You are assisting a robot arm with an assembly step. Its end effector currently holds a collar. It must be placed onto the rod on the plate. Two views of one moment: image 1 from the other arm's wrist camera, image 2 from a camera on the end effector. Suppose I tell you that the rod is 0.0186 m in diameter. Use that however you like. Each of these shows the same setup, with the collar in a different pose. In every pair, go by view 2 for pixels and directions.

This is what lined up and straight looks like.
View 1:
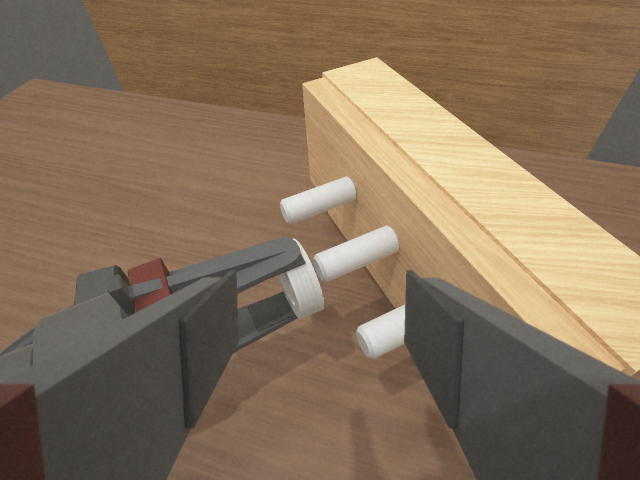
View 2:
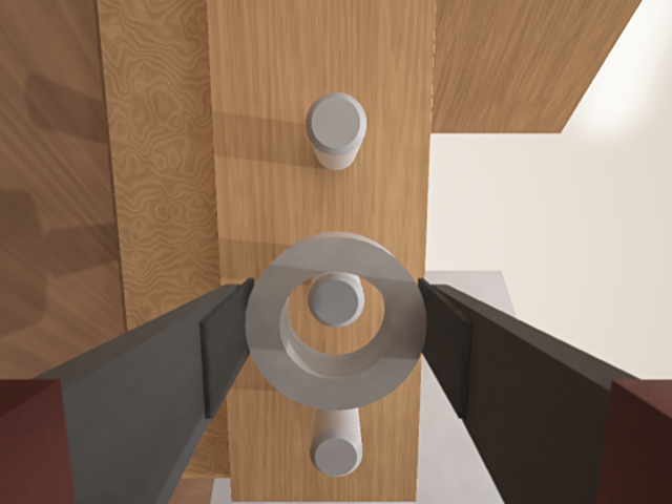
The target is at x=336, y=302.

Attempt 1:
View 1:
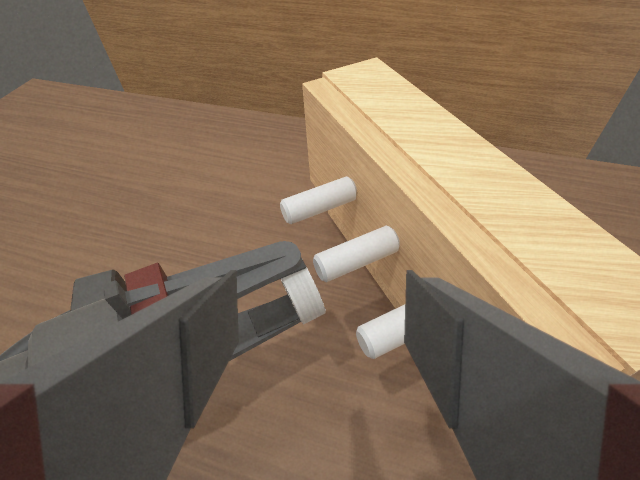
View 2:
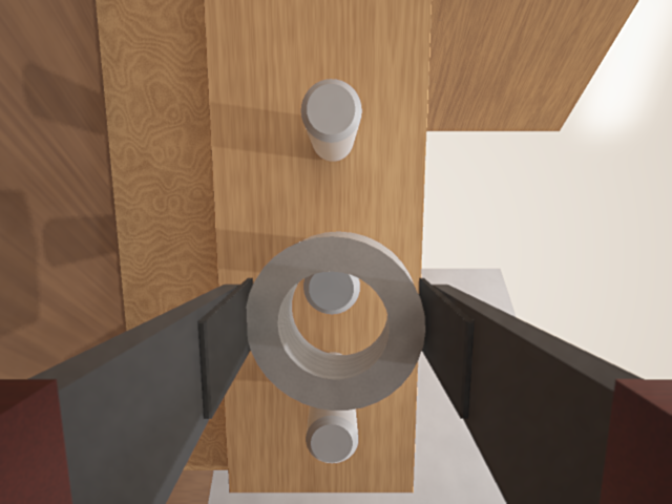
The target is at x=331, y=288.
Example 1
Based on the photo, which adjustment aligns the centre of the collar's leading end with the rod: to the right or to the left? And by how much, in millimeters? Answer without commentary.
2.4 mm left
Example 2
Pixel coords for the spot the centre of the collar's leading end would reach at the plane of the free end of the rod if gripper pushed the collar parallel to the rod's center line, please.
x=338, y=301

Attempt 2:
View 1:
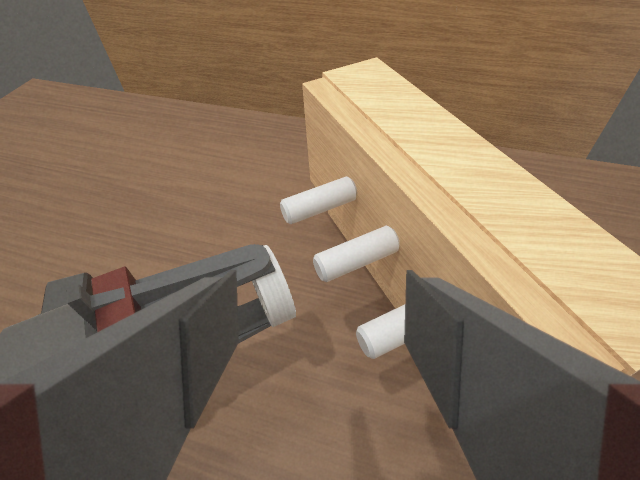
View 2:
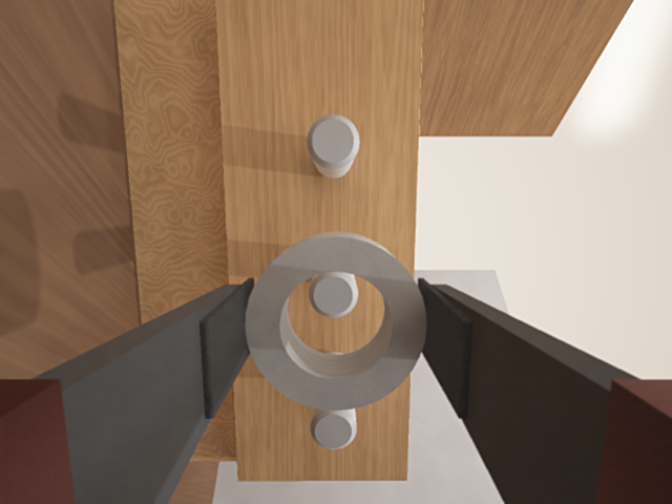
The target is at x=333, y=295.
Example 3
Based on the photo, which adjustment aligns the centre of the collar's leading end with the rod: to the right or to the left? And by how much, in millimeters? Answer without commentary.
0.9 mm left
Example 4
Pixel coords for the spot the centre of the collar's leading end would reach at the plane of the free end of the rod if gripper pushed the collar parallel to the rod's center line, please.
x=335, y=289

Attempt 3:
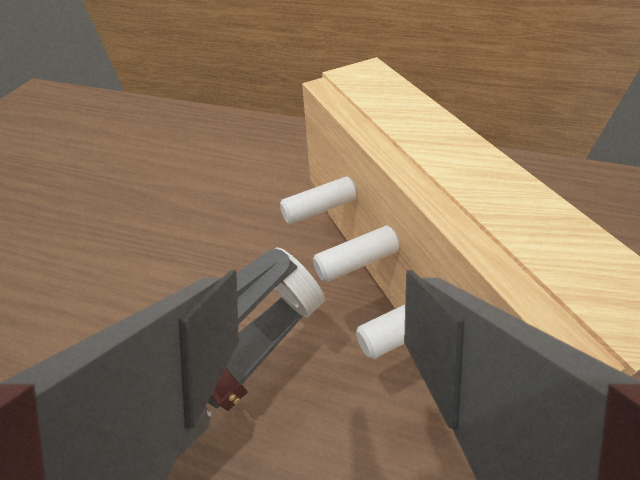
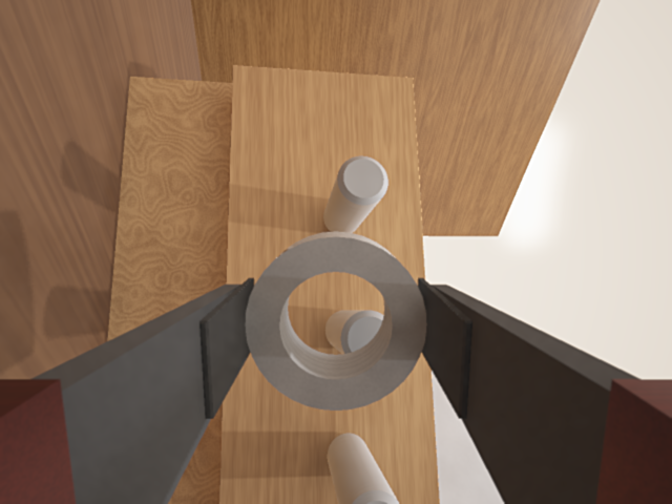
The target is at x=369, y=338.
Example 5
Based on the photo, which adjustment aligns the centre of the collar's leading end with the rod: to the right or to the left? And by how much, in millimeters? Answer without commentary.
12.4 mm right
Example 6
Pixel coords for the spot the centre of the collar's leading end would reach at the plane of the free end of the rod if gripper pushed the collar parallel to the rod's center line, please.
x=332, y=309

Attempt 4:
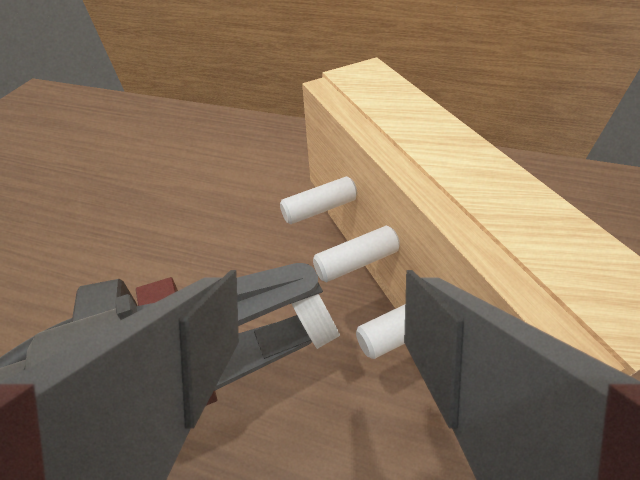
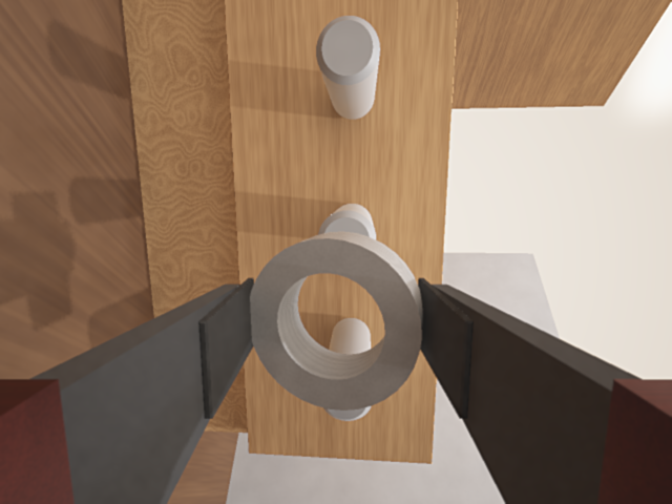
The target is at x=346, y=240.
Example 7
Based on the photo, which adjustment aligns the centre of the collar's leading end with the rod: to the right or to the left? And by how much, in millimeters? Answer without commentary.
0.6 mm right
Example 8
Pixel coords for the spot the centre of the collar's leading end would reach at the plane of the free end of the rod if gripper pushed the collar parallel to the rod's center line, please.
x=344, y=300
